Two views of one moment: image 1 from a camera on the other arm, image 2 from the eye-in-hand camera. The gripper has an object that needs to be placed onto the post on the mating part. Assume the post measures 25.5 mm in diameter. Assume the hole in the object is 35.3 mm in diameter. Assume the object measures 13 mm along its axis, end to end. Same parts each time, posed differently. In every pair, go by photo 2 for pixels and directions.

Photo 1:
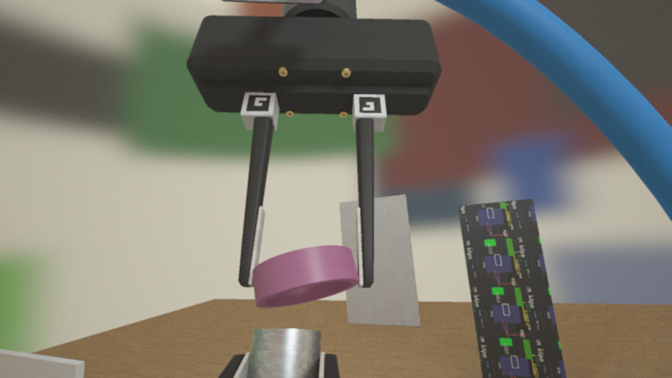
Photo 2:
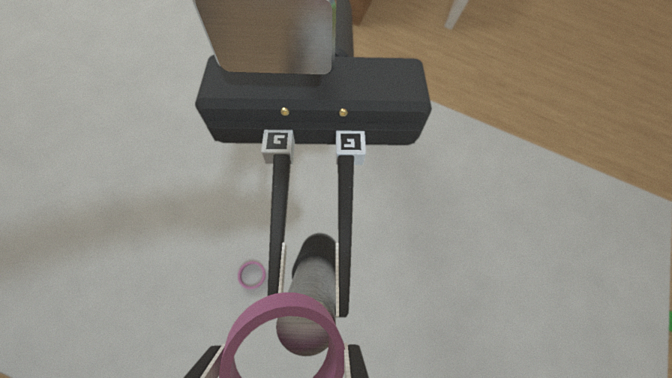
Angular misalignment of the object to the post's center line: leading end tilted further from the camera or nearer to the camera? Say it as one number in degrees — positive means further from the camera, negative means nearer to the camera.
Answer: 5
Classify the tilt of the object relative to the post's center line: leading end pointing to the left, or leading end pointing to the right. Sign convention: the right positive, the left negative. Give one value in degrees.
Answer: -13

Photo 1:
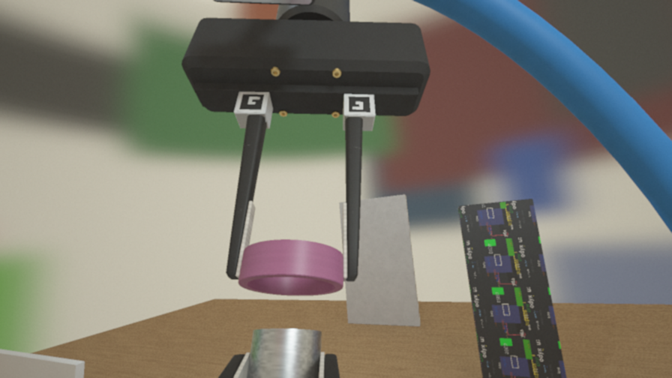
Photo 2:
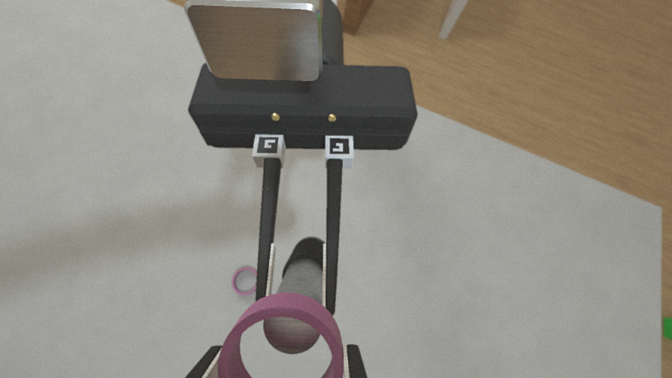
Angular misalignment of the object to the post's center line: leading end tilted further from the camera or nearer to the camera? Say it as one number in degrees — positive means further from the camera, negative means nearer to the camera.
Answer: 0
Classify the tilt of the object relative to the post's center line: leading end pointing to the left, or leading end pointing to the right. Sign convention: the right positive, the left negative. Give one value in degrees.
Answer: 0

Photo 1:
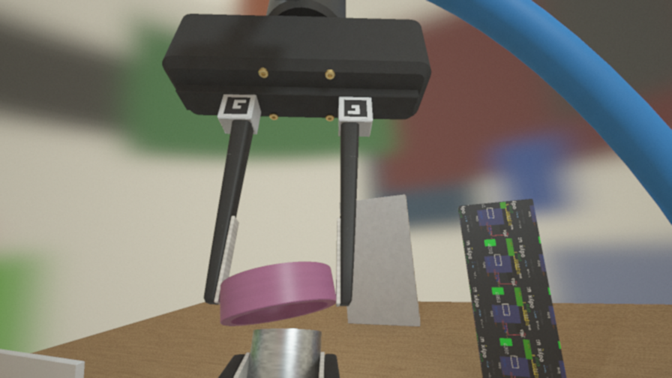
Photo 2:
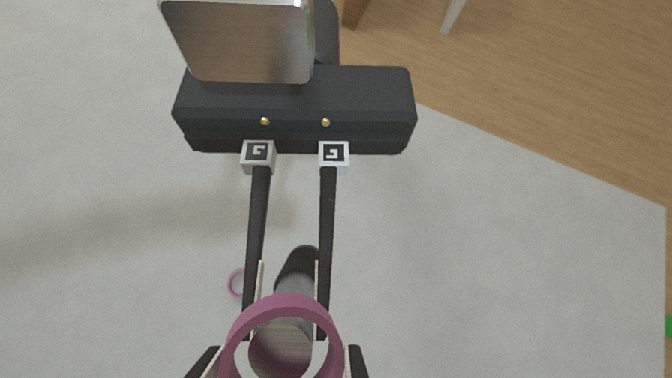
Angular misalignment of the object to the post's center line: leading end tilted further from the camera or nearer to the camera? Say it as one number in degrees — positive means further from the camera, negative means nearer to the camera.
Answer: 4
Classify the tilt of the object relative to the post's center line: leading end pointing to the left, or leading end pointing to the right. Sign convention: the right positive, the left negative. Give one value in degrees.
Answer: -11
